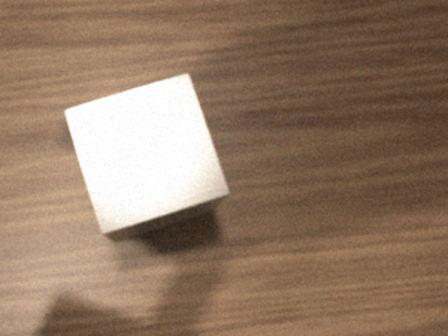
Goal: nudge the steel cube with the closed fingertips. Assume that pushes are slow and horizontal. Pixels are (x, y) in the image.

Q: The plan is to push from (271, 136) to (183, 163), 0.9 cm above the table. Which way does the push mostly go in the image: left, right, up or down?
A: left

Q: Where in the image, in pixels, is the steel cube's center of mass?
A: (147, 166)

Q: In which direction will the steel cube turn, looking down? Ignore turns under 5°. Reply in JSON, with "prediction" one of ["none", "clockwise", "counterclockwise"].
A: {"prediction": "none"}
